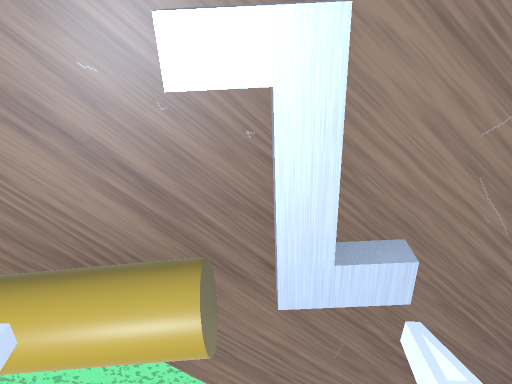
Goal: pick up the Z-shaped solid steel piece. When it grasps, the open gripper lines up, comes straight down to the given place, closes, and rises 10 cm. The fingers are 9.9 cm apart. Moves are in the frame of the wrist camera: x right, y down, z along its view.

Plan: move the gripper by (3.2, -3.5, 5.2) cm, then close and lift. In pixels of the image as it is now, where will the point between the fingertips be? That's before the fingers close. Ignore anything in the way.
(308, 193)

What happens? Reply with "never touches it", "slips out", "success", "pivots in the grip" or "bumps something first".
success

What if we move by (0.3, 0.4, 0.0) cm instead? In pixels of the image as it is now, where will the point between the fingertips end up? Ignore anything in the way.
(223, 349)

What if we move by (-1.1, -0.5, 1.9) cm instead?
(180, 292)
